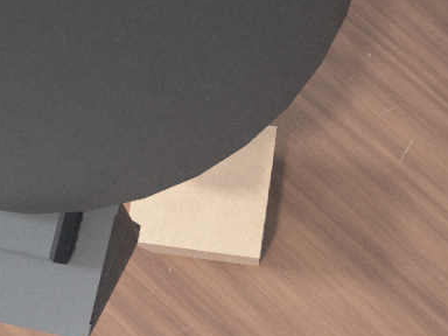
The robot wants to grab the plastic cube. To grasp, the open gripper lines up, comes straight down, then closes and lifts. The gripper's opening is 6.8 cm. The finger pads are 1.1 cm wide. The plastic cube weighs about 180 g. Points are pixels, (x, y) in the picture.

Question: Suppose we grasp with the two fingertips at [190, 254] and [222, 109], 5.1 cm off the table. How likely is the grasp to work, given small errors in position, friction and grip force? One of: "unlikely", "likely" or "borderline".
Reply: borderline
